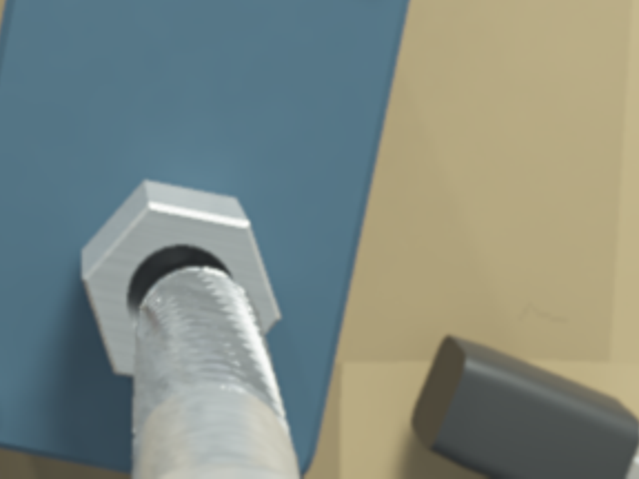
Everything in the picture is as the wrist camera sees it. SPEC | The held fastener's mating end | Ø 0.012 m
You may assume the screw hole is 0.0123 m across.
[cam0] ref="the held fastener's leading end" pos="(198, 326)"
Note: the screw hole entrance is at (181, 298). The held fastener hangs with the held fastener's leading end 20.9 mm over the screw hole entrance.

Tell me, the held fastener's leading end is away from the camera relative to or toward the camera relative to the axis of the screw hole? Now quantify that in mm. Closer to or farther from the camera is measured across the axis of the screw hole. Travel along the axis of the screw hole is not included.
toward, 3.2 mm
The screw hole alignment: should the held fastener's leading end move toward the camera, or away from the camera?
away
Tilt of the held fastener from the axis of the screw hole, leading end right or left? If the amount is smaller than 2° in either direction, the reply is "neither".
right
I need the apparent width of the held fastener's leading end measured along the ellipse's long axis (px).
121 px
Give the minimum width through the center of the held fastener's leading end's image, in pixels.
118 px
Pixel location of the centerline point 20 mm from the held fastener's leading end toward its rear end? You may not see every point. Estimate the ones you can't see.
(206, 404)
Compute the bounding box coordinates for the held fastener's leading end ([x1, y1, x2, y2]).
[137, 267, 258, 386]
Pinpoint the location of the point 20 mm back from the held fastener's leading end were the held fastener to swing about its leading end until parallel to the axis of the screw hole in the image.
(218, 402)
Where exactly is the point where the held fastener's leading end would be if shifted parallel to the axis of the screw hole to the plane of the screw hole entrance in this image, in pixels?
(182, 269)
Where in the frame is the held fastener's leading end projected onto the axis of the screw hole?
(197, 361)
